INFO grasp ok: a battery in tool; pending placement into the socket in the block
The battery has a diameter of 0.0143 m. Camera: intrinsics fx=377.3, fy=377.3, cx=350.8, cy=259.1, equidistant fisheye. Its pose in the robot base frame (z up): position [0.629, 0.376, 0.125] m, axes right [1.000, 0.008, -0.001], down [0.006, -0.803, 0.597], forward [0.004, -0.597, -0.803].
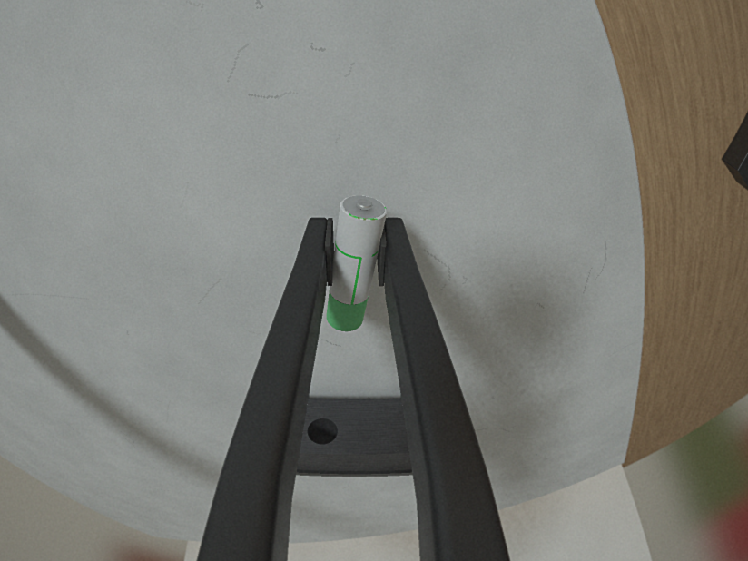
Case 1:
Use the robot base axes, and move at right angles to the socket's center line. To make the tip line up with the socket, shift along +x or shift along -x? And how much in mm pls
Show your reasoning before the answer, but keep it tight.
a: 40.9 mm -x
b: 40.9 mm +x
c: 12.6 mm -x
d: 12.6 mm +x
Move right ≈ -12.9 mm, along [1.00, 0.00, -0.08]
Move to the far side ≈ -3.4 mm, along [-0.08, 0.00, -1.00]
x: -12.9 × 1.0 + -3.4 × -0.08 = -12.6 mm
Final answer: c

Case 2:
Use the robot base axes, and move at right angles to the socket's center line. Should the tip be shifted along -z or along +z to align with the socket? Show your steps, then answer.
Move right ≈ -12.9 mm, along [1.00, 0.00, -0.08]
Move to the far side ≈ -3.4 mm, along [-0.08, 0.00, -1.00]
z: -12.9 × -0.08 + -3.4 × -1.0 = 4.4 mm
Final answer: +z

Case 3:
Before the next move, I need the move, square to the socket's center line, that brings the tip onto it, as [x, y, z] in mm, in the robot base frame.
[-12.5, 0.0, 4.4]

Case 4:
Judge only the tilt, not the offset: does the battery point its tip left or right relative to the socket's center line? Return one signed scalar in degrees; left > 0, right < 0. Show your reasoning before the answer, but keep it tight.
Tip at [344, 318]
50 mm back along its center line: [363, 206]
If it were straight, that would be at [344, 202]
The difference has a component of 19.2 px right
At about 3.28 px/mm, that's 19.2 / 3.28 = 5.9 mm
Its tail end leans asin(5.9 / 50) = 7° that way, so its tip points left
Final answer: 7

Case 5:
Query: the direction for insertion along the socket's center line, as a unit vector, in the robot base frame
[0.00, -1.00, 0.00]

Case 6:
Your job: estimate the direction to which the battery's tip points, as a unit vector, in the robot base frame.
[-0.12, -0.99, -0.04]

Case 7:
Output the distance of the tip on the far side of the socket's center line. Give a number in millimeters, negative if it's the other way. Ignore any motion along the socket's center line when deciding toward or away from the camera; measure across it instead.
3.4

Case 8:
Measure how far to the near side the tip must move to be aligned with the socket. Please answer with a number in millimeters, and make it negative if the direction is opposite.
3.4

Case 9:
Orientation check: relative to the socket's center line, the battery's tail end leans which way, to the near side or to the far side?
Near side

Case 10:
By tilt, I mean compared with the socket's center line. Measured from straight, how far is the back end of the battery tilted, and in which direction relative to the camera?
3°, toward the camera

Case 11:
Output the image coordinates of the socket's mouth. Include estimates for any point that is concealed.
[322, 431]

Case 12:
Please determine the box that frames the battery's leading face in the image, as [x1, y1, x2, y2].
[326, 304, 362, 332]

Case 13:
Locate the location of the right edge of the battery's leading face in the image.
[362, 318]

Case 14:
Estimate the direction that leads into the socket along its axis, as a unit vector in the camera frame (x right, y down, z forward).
[-0.01, 0.80, 0.60]

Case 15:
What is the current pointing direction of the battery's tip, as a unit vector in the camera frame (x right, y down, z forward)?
[-0.13, 0.77, 0.62]

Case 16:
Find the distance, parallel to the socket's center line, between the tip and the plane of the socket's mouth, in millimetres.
85.7 mm

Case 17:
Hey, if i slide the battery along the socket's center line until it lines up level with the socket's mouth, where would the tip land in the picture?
[345, 424]
